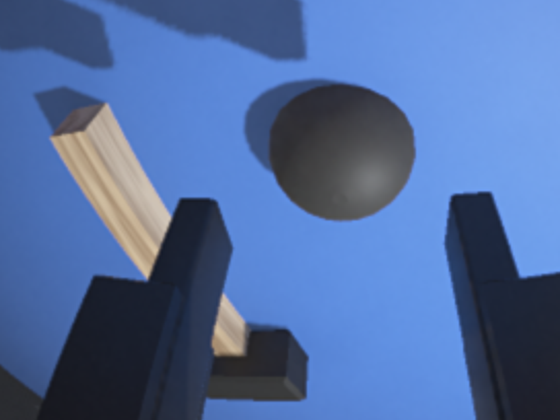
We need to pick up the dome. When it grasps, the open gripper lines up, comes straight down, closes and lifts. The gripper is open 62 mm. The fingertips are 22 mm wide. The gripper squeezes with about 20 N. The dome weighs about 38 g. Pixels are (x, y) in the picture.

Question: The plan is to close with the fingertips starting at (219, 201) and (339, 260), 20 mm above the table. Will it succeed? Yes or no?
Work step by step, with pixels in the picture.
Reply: Way in: clear.
Between the pads: nothing. They close 7 mm to the side of it.
Answer: No
